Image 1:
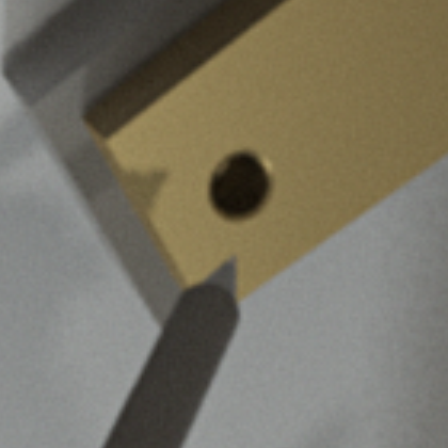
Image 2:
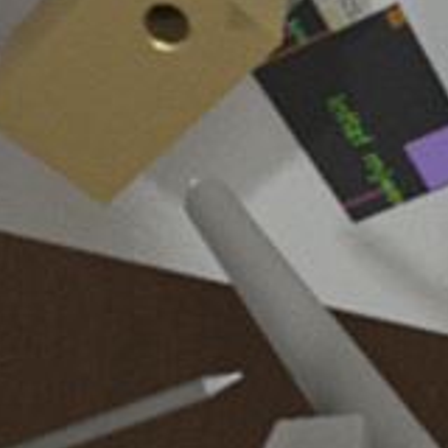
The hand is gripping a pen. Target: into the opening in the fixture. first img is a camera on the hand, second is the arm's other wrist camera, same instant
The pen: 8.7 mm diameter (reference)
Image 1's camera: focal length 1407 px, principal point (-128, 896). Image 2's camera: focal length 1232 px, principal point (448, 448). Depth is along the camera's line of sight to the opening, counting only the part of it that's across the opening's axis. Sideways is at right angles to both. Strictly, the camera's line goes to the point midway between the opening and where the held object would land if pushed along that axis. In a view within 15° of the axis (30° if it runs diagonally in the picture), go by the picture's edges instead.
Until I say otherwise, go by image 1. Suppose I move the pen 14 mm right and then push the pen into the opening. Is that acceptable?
Not yet. Swing the pen's tail end 22 degrees right and 17 degrees up in the image, pivoting on its leading end. Then make that move, and push it straight in.
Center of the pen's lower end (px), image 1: (234, 257)
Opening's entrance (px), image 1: (241, 186)
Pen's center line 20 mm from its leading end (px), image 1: (198, 332)
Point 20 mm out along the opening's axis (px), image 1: (267, 205)
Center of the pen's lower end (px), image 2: (193, 181)
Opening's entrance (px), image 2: (166, 26)
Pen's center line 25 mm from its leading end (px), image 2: (220, 219)
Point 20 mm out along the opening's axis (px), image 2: (153, 75)
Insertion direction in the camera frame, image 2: [-0.01, -0.74, 0.67]
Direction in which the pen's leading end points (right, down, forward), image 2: [-0.36, -0.43, 0.83]
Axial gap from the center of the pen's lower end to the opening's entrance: 60 mm
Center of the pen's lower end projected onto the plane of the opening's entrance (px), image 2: (227, 17)
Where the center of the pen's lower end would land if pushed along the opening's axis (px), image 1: (161, 189)

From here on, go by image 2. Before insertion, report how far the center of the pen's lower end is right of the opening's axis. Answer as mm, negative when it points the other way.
12

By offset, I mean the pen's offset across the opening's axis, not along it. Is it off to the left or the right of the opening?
right

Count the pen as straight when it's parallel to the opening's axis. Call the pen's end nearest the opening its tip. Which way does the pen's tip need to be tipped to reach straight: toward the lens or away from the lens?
Toward the lens, by 26°.

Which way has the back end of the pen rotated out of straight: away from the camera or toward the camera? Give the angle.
Toward the camera, 26°
